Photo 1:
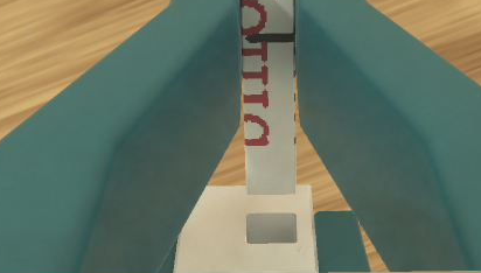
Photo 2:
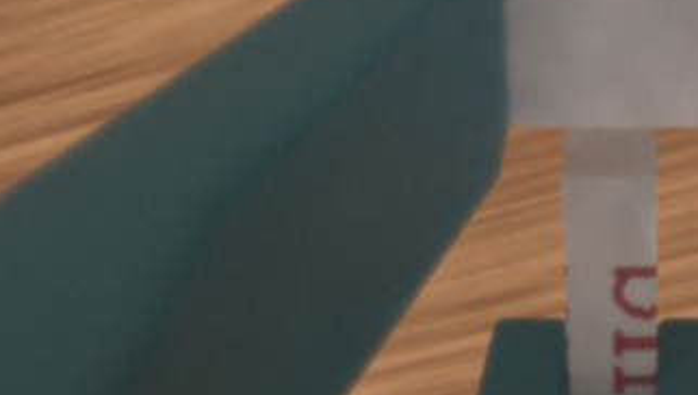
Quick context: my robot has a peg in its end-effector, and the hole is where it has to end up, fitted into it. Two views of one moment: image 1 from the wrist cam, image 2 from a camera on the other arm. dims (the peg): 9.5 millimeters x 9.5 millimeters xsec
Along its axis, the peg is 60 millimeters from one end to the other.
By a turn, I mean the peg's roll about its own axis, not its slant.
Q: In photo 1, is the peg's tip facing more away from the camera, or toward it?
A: away
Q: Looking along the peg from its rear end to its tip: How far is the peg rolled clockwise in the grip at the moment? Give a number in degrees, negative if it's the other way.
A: 0
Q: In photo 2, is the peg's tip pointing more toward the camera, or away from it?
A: toward
